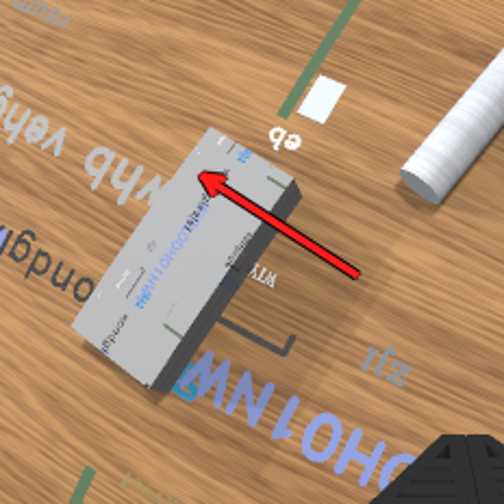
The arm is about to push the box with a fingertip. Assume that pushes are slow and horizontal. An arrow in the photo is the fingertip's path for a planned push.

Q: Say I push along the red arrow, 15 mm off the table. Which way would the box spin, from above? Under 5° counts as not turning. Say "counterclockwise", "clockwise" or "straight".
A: counterclockwise
